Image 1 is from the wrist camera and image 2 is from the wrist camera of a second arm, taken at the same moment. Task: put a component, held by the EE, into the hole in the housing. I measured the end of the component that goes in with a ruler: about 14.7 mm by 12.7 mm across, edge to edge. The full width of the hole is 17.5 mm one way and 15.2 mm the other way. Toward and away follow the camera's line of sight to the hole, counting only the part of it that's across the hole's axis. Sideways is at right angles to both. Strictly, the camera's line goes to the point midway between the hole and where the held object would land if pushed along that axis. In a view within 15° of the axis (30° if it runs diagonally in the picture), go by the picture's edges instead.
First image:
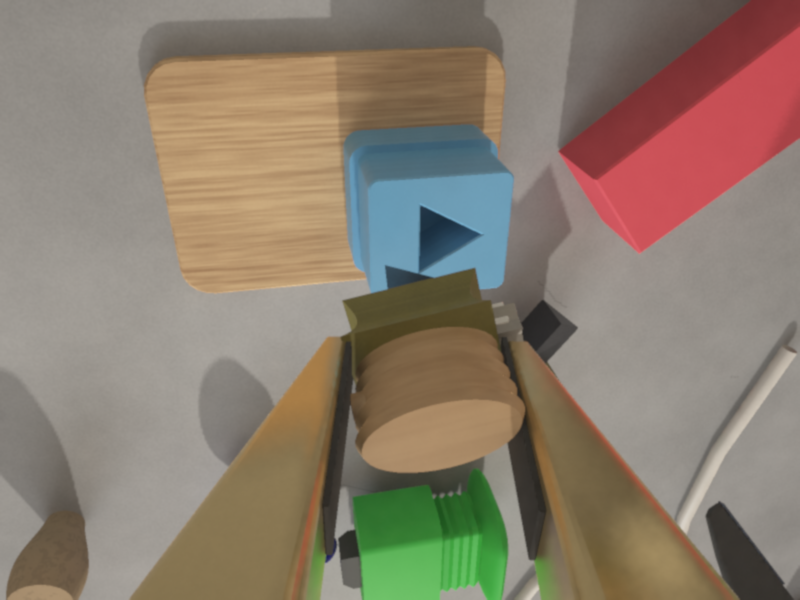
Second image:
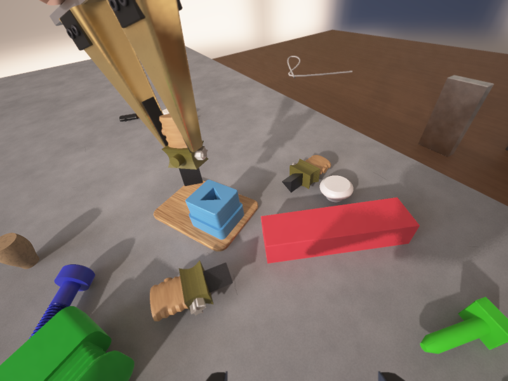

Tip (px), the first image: (411, 289)
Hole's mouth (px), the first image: (440, 238)
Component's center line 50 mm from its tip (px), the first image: (439, 423)
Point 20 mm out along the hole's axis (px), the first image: (464, 279)
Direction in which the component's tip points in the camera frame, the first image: [-0.06, -0.41, 0.91]
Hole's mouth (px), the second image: (211, 195)
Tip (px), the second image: (194, 182)
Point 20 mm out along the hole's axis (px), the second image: (205, 177)
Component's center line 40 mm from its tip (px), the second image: (179, 133)
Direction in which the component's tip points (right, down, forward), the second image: [0.13, 0.84, 0.53]
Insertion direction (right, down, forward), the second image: [0.09, 0.73, 0.68]
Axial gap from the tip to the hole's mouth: 0.0145 m
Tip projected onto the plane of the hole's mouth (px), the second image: (198, 195)
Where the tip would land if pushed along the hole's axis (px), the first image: (398, 258)

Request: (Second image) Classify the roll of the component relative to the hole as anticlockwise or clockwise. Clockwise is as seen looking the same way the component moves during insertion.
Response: Anticlockwise

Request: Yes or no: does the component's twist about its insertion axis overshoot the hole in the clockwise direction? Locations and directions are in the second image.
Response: No

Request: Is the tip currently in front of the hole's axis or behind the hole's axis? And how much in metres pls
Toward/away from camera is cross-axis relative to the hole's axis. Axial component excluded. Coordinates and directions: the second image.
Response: Behind, 0.0053 m

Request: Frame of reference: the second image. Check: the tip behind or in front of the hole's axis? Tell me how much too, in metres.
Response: Behind, 0.0053 m

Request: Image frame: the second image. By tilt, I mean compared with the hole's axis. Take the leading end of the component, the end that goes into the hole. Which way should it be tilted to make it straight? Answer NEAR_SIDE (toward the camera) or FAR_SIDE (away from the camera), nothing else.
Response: FAR_SIDE
